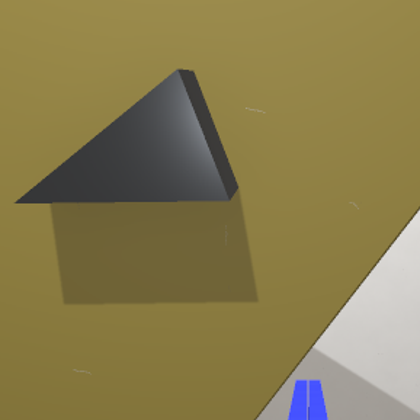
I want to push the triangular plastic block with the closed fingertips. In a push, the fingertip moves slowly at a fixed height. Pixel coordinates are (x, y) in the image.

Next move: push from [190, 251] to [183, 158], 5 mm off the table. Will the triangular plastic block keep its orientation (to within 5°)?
No

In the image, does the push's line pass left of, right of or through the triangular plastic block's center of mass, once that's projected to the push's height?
Right of it

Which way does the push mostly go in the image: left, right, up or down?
up
